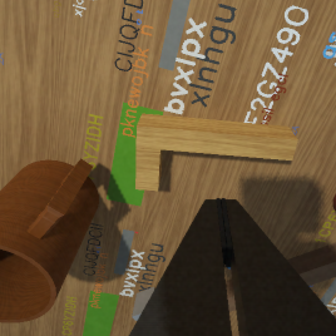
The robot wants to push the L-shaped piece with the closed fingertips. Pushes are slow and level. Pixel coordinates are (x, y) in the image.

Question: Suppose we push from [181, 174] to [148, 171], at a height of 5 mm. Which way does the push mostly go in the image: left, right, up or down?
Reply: left

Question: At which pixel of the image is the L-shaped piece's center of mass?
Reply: [198, 143]

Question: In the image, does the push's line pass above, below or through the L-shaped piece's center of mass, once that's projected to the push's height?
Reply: Below it

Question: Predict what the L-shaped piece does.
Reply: It slides, and turns clockwise by about 15° (seen from above).
